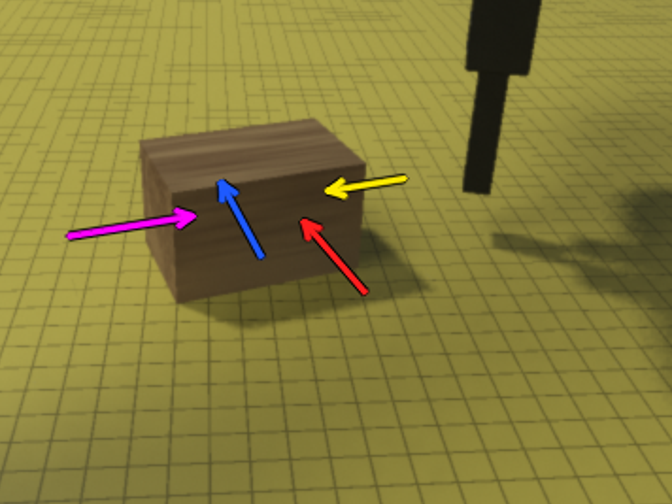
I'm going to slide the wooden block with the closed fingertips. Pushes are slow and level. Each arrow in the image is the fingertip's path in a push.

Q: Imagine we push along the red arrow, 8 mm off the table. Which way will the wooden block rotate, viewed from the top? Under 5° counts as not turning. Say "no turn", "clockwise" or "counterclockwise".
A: counterclockwise
